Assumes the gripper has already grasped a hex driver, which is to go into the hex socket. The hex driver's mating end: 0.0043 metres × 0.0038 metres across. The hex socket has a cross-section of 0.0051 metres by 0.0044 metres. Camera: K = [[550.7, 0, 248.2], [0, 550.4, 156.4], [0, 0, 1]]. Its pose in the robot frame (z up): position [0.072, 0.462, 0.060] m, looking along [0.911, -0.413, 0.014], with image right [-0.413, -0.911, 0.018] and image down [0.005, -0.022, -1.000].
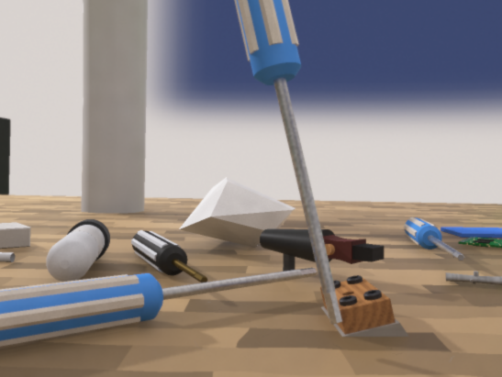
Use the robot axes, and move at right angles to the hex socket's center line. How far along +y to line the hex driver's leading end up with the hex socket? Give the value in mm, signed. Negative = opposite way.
-22.2

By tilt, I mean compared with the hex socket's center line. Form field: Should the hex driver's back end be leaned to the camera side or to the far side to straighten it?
The back end should be leaned 9.0° to the camera side.

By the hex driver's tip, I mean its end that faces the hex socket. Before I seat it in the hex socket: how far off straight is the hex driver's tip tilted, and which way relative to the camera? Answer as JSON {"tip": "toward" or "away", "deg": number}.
{"tip": "toward", "deg": 9.0}

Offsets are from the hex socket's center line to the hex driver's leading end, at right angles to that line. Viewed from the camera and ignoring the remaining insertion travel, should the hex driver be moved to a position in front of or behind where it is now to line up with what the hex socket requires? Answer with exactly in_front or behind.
behind

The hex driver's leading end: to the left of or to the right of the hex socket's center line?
left

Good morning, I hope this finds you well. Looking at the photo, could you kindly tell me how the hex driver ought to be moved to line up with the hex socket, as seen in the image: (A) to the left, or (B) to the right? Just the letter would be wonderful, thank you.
B

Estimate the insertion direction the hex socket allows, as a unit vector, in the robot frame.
[-0.08, -0.21, -0.97]

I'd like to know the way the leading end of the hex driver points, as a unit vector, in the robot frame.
[-0.23, -0.15, -0.96]

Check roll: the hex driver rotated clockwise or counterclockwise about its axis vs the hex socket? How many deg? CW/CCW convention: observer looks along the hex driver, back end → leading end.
Unclear from this view: probably between 26.0° clockwise and 9.0° counterclockwise. A closer look or another angle would help.

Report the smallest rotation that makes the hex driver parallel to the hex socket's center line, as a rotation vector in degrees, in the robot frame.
[-4, -8, 2]

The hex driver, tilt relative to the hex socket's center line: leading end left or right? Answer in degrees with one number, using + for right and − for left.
1.1

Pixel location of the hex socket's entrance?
(348, 293)

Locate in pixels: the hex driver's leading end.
(336, 322)

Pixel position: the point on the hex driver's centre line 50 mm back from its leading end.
(301, 175)

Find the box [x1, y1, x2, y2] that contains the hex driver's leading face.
[330, 321, 342, 324]

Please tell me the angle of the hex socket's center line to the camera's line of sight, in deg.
74.5°

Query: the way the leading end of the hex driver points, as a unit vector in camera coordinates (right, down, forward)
[0.21, 0.96, -0.16]

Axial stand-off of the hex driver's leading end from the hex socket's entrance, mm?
0.4 mm

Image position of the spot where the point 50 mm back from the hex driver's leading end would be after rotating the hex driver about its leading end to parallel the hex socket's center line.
(304, 173)

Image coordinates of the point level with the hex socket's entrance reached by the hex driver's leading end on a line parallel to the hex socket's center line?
(336, 324)

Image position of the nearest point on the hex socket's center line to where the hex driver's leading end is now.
(348, 292)
